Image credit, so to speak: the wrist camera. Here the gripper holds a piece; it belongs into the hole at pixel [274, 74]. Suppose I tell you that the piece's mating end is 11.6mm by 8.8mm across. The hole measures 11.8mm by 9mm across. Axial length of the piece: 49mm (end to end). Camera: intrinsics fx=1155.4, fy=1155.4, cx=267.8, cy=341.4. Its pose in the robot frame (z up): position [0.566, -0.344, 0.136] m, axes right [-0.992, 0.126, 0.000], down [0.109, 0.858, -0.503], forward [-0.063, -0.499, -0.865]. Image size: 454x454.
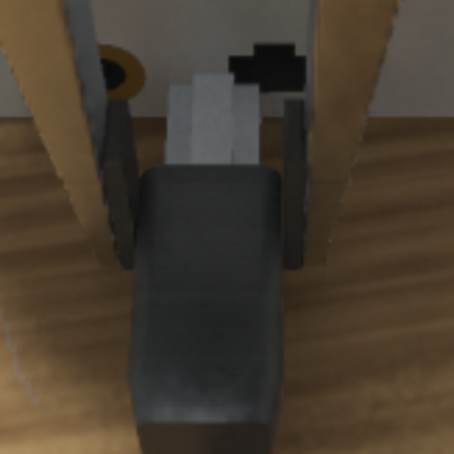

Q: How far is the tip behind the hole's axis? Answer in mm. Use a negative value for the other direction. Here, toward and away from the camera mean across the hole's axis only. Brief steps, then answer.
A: Tip at (215, 101), hole at (274, 74)
Gap along the axis ≈ 1.2 mm
Pushed straight in, it lands at (215, 94)
Its miss has a component of 21.3 px away from the viewer
Scale that way ≈ 5.31 px/mm
Offset = 21.3 / 5.31 = 4.0 mm
Answer: 4.0
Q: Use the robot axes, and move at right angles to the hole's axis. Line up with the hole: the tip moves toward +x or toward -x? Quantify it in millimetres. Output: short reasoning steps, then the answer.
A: Move to the right ≈ 7.6 mm, along [-0.99, 0.12, -0.02]
Move away from the viewer ≈ -4.0 mm, along [0.02, 0.00, -1.00]
x: 7.6 × -0.99 + -4.0 × 0.02 = -7.6 mm
Answer: -x, 7.6 mm
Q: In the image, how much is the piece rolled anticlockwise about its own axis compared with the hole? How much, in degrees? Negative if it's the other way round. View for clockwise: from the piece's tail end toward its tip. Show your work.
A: Across its tip, its midline runs from (171, 101) to (259, 101)
Matched to the hole, that would run from (171, 101) to (259, 101)
So it's rolled about 0°
Answer: 0
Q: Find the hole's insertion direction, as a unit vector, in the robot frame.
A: [-0.12, -0.99, 0.00]
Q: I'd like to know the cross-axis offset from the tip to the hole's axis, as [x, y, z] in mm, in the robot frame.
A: [-7.7, 1.0, 3.8]
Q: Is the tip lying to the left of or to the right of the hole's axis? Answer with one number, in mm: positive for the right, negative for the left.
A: -7.6
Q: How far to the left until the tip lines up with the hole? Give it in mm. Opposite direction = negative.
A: -7.6
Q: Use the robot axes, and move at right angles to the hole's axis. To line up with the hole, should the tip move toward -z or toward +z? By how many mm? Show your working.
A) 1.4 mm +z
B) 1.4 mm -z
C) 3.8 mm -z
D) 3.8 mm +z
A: Move to the right ≈ 7.6 mm, along [-0.99, 0.12, -0.02]
Move away from the viewer ≈ -4.0 mm, along [0.02, 0.00, -1.00]
z: 7.6 × -0.02 + -4.0 × -1.0 = 3.8 mm
Answer: D
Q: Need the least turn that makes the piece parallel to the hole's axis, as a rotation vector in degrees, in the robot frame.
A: [0, 0, 0]
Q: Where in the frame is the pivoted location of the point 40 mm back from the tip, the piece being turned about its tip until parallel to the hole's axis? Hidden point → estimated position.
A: (208, 367)
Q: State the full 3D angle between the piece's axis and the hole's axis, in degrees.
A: 0°
